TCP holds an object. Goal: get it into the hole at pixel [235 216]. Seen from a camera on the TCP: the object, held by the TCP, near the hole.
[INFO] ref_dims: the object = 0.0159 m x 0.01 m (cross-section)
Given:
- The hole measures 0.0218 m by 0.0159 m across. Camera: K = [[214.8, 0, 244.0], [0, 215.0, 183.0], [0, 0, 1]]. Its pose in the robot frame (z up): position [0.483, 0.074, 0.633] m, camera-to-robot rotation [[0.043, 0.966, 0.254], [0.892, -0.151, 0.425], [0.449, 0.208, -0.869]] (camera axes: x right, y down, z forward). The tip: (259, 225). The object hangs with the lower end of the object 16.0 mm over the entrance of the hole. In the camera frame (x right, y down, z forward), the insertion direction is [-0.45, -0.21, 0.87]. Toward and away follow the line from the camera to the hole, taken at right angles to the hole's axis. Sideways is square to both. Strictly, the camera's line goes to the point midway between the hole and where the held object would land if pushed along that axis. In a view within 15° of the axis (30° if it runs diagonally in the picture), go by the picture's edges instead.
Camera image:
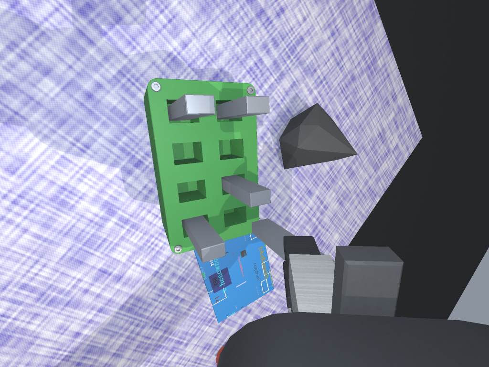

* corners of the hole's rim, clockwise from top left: (223, 210), (246, 205), (246, 221), (224, 227)
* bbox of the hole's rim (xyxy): [223, 205, 246, 227]
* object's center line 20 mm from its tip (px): (272, 234)
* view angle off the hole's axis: 32°
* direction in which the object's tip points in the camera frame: [-0.44, -0.20, 0.88]
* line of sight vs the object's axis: 38°
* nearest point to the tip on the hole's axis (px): (243, 223)
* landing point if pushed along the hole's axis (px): (251, 218)
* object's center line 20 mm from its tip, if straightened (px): (272, 234)

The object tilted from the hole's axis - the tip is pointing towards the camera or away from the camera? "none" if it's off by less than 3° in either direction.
none

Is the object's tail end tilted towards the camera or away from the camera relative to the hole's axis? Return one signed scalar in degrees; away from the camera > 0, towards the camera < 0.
-1

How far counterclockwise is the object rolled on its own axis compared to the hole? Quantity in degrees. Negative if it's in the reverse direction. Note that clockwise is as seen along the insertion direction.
0

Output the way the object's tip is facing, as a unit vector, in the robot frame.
[0.01, 0.01, -1.00]

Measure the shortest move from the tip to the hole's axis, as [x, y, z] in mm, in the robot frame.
[-6.1, -15.6, 0.0]

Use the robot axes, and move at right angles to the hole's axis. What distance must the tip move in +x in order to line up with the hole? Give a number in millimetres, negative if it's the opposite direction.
-6

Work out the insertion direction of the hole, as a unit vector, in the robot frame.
[0.00, 0.00, -1.00]

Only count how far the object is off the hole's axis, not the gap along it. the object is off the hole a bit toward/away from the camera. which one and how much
away, 15 mm

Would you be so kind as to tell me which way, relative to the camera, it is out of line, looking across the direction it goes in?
Away from the camera
